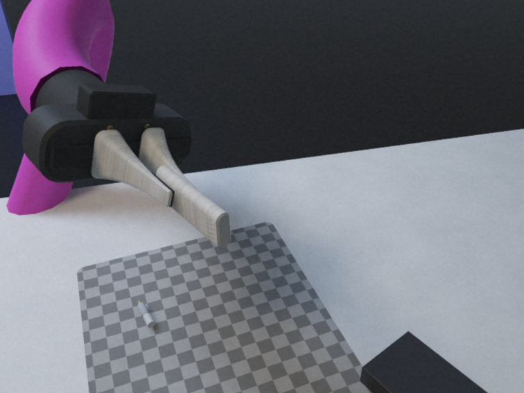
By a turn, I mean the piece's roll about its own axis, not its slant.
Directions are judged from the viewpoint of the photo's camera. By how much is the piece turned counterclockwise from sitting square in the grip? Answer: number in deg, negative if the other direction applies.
17
